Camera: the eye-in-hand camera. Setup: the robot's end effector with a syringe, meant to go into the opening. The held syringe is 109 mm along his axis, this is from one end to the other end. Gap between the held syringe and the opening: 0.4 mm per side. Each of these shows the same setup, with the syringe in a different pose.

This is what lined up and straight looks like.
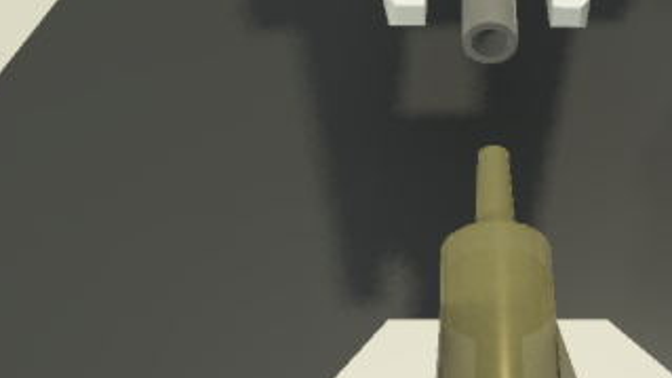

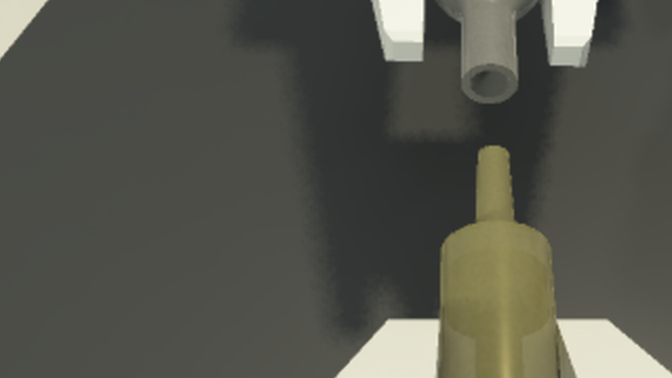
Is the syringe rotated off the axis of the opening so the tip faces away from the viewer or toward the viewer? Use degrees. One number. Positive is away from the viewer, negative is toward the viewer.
0
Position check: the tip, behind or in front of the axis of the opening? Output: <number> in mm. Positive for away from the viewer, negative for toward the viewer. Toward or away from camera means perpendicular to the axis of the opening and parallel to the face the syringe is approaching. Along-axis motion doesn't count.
-2.3
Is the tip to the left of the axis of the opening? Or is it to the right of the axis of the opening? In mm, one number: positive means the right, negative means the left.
+0.3
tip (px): (493, 155)

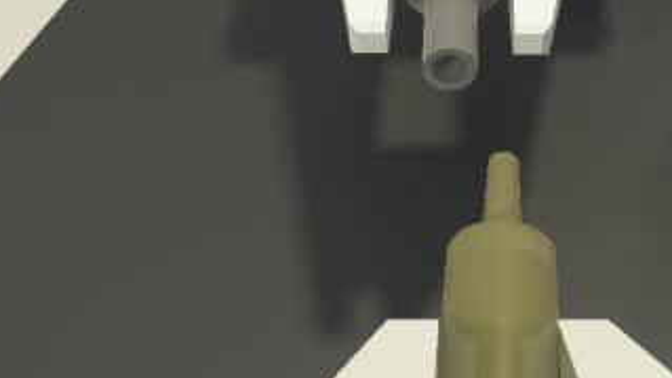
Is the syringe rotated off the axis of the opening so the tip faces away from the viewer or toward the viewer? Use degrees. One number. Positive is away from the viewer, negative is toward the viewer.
+1
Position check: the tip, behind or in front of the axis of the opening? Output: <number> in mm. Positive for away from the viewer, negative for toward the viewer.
-0.1
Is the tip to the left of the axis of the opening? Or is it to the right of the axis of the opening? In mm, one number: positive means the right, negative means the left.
+8.4
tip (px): (503, 162)

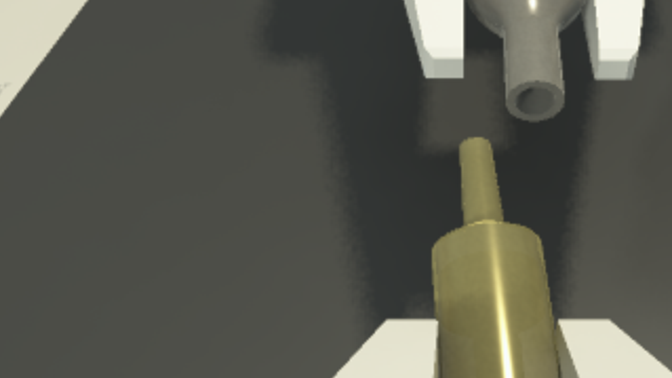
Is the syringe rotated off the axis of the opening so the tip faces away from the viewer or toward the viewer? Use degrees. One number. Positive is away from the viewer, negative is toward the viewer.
-5
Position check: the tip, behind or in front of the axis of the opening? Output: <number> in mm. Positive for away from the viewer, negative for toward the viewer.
-3.5
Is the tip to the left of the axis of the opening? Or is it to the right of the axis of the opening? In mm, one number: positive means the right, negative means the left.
-9.4
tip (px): (475, 146)

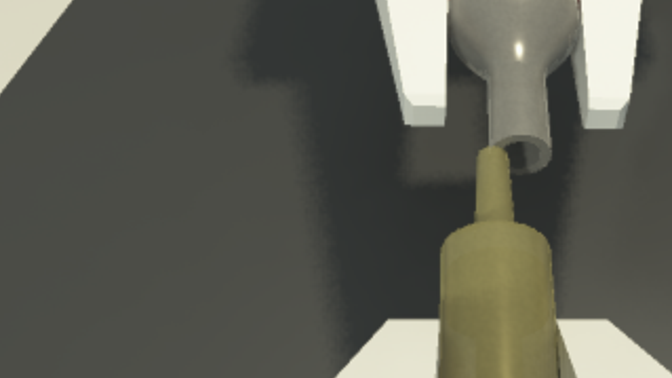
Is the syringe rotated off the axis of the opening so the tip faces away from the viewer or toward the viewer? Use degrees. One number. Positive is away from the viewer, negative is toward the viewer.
0
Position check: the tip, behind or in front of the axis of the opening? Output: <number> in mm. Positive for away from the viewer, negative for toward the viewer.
-0.2
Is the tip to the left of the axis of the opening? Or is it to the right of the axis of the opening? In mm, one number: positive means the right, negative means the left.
-4.1
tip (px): (492, 156)

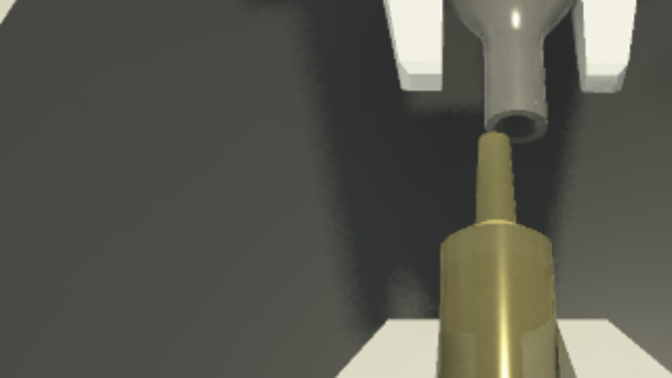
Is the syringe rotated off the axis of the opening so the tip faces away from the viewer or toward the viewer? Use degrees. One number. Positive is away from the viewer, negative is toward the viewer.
0
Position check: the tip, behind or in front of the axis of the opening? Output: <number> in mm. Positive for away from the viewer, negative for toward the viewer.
-2.1
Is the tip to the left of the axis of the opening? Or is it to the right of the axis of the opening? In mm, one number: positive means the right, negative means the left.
-3.3
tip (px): (494, 140)

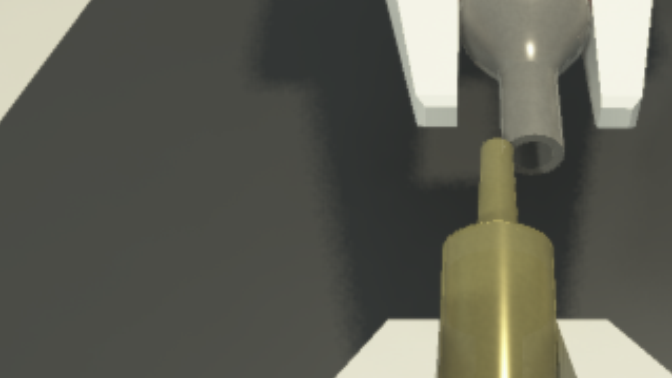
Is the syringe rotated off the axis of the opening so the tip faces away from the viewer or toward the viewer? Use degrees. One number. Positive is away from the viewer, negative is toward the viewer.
-4
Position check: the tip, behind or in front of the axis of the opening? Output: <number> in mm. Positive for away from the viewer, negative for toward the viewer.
-2.5
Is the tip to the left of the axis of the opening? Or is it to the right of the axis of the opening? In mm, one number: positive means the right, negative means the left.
-5.3
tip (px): (497, 147)

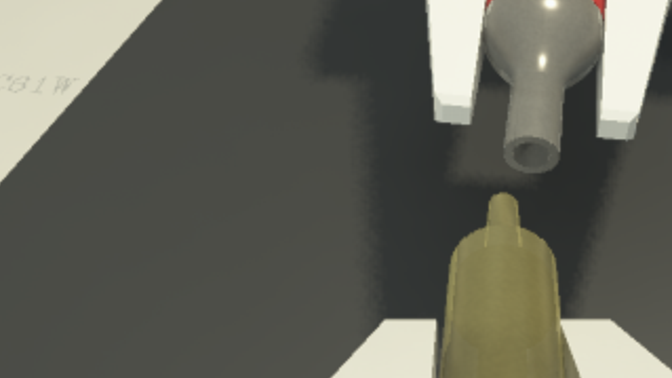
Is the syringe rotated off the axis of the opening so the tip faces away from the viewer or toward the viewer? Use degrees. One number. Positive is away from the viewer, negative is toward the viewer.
+21
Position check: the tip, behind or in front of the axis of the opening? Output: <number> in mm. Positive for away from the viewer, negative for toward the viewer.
-0.1
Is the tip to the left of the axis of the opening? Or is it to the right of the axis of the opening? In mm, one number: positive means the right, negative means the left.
-3.6
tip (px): (503, 205)
